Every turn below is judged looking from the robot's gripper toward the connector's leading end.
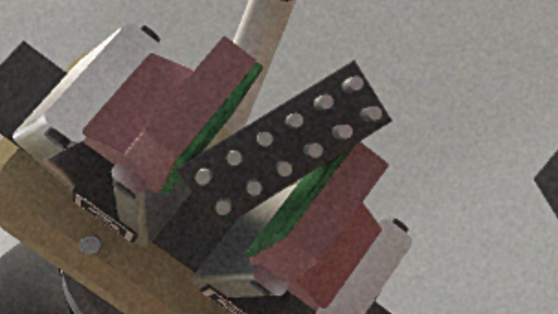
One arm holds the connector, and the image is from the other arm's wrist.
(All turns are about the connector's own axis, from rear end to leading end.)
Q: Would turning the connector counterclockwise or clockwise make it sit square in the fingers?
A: Clockwise
